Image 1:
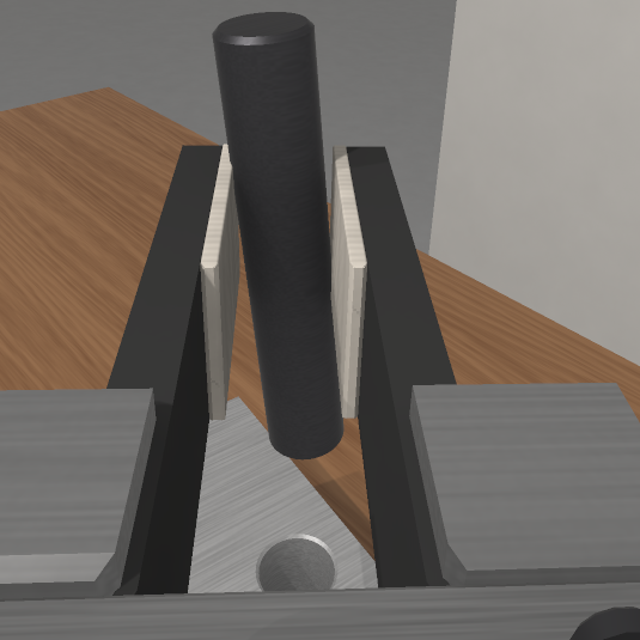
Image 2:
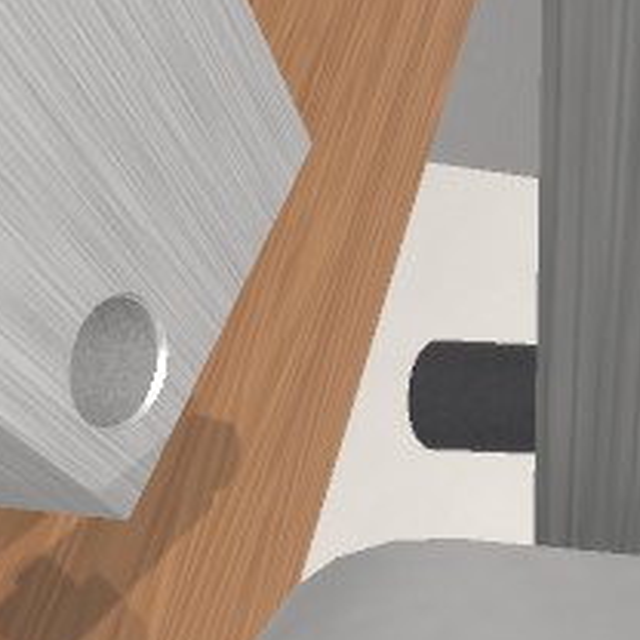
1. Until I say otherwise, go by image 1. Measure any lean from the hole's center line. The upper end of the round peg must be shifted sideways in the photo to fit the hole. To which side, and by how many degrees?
Right, 5°

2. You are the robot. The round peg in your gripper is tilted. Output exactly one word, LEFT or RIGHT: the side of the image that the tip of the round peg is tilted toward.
RIGHT

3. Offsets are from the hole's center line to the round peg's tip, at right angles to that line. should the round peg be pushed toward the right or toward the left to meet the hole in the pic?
toward the left

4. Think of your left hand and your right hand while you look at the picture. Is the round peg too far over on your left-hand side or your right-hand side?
It's too far over on the right-hand side.

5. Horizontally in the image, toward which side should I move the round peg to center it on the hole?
The left.

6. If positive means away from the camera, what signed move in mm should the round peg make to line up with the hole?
-3.5 mm
